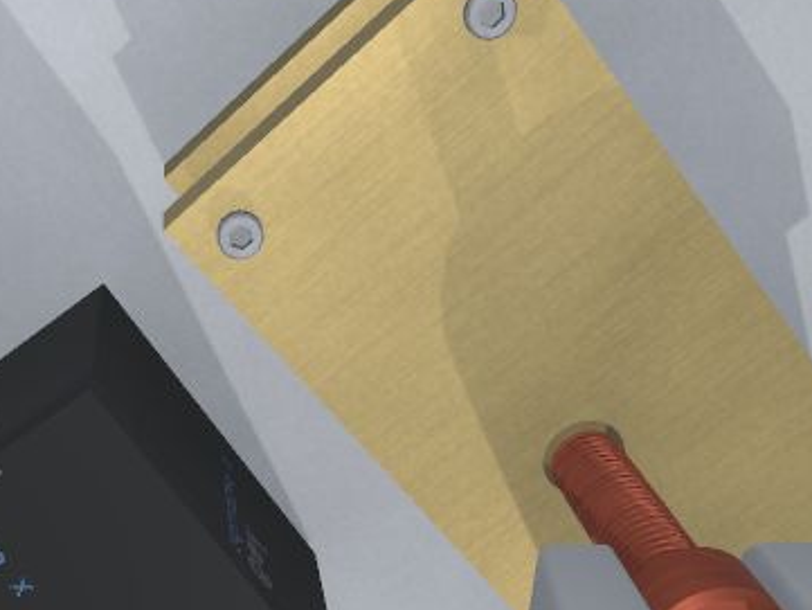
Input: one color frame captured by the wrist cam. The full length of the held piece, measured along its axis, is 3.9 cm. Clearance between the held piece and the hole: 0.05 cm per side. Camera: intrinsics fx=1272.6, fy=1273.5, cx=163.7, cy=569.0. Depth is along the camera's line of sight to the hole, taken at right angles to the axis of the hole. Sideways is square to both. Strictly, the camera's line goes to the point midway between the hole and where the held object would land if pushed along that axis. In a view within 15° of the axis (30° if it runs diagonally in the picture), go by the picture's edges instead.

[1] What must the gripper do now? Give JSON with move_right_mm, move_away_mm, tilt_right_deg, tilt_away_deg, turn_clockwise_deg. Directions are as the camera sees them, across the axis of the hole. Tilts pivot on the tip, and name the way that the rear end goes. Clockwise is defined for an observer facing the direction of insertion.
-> {"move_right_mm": 0.1, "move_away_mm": -0.2, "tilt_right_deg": -1, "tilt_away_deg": 0, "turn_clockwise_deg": 0}
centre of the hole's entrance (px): (583, 457)
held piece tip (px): (585, 461)
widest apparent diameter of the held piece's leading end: 72 px
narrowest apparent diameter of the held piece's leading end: 59 px
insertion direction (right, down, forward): [0.00, -0.50, 0.86]
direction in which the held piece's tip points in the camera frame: [0.00, -0.49, 0.87]
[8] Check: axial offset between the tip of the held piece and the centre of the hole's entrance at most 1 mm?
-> yes
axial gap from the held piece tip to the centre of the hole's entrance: 0.7 mm
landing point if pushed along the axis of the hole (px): (583, 459)
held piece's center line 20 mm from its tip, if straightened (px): (643, 550)
